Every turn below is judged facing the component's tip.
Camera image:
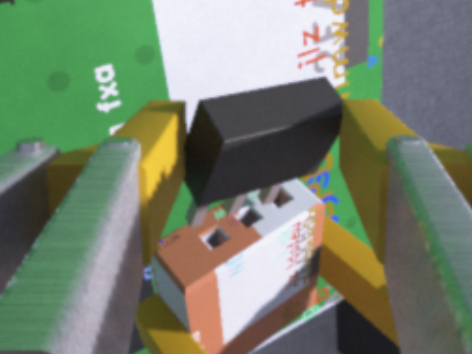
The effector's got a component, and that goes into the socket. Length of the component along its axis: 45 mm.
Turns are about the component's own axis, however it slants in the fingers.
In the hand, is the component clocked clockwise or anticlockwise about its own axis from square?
clockwise

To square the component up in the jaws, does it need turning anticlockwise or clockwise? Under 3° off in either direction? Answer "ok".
anticlockwise
